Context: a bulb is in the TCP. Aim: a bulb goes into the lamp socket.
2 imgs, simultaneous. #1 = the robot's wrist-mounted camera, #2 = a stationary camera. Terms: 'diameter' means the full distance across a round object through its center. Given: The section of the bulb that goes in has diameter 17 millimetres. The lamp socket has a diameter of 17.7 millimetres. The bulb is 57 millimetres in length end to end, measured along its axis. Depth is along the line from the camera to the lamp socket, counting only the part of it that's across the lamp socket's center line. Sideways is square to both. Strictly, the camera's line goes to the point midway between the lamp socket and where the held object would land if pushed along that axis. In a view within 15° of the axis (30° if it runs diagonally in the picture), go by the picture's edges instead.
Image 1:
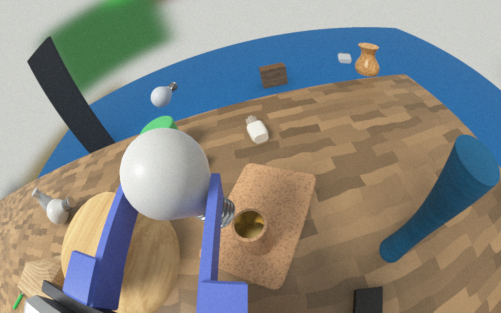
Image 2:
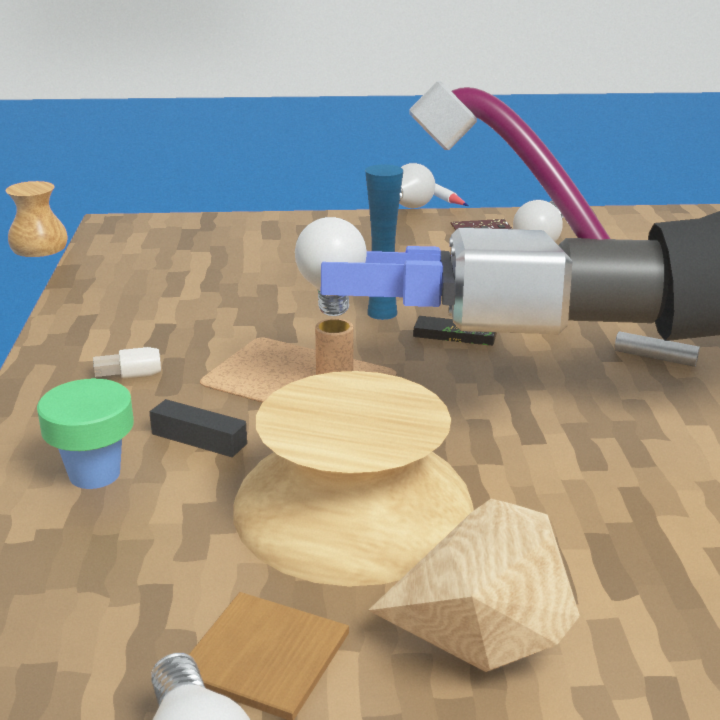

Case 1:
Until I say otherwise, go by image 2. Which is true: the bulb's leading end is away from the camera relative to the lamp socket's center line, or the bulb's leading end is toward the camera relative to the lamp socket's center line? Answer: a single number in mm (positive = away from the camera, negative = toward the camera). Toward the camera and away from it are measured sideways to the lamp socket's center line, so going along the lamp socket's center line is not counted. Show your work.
Image 2: leading end at [334, 306], lamp socket at [334, 326]
Image 1: leading end at [223, 214], lamp socket at [248, 224]
Let g be the gap along the axis, d the offset away from image 2's camera, and s the offset to the right in image 2
s ≈ 0.0 mm
In image 2 it looks 10.8 mm out along the axis: 0.9 g + 0.44 d = 10.8
In image 1 it looks -9.2 mm across the axis (right is positive): 0.93 d - 0.36 s = -9.2
Solving: g = 16.8 mm, d = -9.9 mm
=> -9.9
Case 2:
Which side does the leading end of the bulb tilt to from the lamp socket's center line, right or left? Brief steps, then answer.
Leading end at [334, 306]
50 mm back along its center line: [329, 236]
If it were straight, that would be at [333, 220]
The difference has a component of 3.6 px left
At about 1.93 px/mm, that's 3.6 / 1.93 = 1.9 mm
Its upper end leans asin(1.9 / 50) = 2° that way, so its leading end points right
=> right
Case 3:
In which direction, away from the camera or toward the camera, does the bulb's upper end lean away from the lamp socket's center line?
toward
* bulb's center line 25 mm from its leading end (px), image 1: [188, 191]
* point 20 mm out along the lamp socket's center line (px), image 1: [240, 208]
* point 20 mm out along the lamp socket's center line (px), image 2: [333, 293]
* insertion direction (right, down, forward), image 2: [0.00, 0.88, 0.47]
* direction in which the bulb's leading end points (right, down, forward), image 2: [0.03, 0.67, 0.74]
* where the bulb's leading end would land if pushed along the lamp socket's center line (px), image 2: [334, 333]
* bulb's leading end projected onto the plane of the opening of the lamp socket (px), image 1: [232, 226]
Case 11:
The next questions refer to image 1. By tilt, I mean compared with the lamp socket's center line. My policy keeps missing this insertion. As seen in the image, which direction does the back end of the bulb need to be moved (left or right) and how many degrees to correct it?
Right, 17 degrees
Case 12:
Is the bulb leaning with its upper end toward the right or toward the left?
Its upper end is leaning toward the left.
